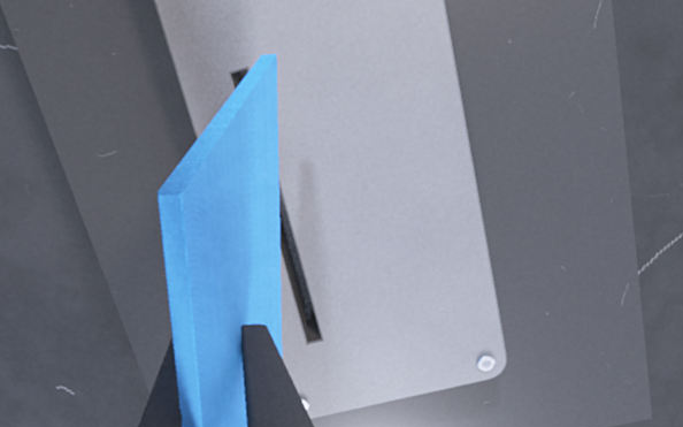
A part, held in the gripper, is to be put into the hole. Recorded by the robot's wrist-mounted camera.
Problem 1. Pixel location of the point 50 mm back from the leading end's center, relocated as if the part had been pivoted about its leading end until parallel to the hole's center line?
[268, 316]
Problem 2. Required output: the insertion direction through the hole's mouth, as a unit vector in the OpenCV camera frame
[0.09, -0.41, 0.91]
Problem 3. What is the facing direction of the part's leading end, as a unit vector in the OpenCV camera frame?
[0.21, -0.52, 0.82]
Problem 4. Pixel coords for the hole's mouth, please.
[279, 215]
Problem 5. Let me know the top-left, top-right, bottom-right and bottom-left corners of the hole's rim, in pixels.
[230, 73], [247, 68], [321, 339], [307, 343]
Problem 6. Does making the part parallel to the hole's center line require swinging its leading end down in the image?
yes
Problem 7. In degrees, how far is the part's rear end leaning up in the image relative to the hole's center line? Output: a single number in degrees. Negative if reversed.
-8
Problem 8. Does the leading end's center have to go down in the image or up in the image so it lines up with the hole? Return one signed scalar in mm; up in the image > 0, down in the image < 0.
-4.9
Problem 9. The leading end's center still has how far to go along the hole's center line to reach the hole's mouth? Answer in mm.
Unclear when looking along the axis: roughly 23 to 43 mm. A side view would settle it.
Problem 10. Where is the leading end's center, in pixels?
[273, 225]
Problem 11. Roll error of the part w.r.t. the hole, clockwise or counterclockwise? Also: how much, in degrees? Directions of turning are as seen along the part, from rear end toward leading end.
clockwise, 15°
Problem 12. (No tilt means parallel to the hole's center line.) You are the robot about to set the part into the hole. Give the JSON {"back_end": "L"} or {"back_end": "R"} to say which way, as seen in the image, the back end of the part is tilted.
{"back_end": "L"}
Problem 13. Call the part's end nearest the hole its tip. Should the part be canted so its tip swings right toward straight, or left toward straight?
Left
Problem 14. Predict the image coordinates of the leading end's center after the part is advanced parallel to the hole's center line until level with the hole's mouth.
[275, 195]
